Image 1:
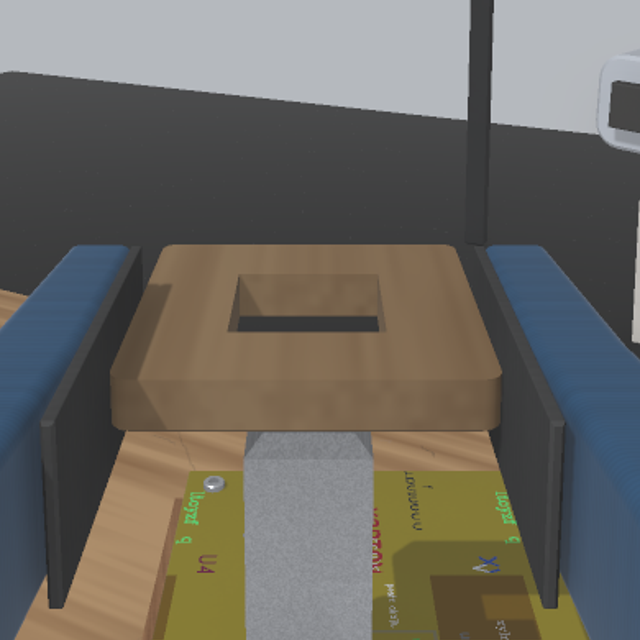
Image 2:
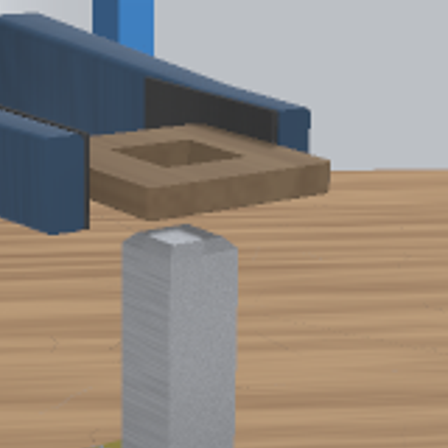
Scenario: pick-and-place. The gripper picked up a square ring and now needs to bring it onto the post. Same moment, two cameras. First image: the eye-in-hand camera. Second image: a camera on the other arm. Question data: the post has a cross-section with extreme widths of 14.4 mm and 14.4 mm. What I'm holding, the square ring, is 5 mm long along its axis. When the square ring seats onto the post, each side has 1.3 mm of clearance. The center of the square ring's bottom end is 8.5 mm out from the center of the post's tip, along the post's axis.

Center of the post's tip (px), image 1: (309, 409)
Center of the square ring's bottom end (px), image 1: (307, 346)
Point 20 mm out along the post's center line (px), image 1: (308, 246)
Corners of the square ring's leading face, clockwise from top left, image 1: (165, 283), (452, 283), (503, 432), (108, 432)
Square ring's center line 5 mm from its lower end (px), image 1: (307, 304)
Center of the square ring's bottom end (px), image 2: (177, 184)
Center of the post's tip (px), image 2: (180, 234)
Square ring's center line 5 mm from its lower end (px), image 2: (177, 155)
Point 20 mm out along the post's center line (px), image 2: (181, 119)
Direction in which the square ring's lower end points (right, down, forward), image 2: [-0.04, 0.95, 0.31]
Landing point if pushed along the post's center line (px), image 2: (176, 232)
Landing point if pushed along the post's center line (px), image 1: (307, 415)
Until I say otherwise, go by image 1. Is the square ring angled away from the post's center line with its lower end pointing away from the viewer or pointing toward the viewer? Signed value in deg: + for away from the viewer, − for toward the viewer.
0
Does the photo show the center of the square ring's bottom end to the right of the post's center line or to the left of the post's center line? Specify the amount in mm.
Left, 0.1 mm
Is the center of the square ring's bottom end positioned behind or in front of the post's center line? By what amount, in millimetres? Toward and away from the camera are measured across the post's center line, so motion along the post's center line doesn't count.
In front, 1.2 mm
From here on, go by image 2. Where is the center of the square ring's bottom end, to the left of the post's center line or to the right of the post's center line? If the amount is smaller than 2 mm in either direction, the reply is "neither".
neither
